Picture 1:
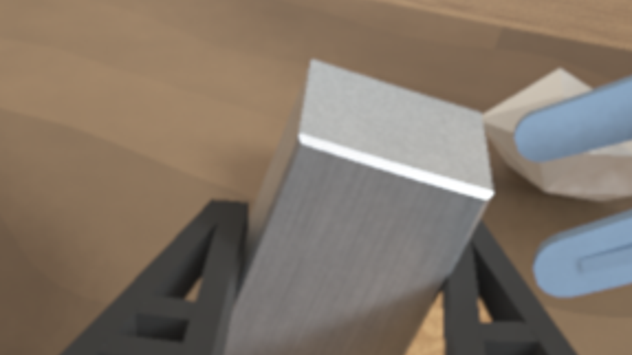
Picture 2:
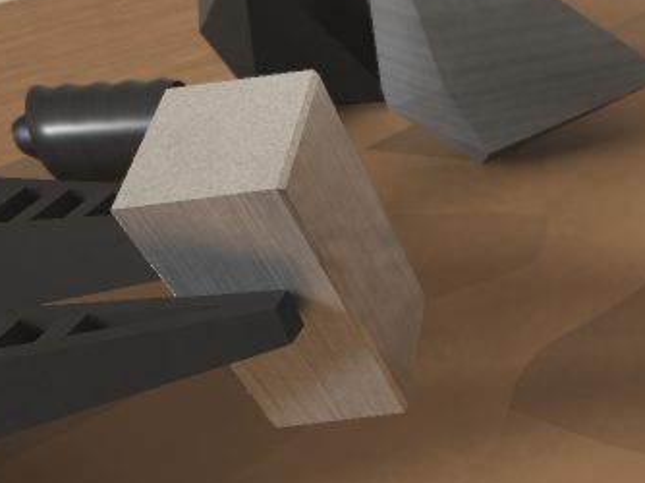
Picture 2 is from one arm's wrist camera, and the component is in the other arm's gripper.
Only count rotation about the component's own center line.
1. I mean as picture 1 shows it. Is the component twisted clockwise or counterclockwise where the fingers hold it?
Clockwise
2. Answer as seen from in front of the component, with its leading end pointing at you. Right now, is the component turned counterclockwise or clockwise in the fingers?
Counterclockwise
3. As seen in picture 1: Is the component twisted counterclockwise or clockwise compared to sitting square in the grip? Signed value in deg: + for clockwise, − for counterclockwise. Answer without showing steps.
+16
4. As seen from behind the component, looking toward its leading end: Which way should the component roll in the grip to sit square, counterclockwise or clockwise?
Counterclockwise
